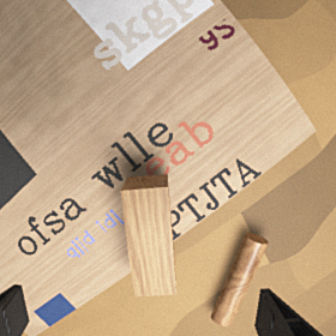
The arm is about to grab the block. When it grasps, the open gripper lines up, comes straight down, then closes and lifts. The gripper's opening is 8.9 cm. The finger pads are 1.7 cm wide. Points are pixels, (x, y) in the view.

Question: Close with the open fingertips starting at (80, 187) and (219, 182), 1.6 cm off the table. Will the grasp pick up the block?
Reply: Yes.
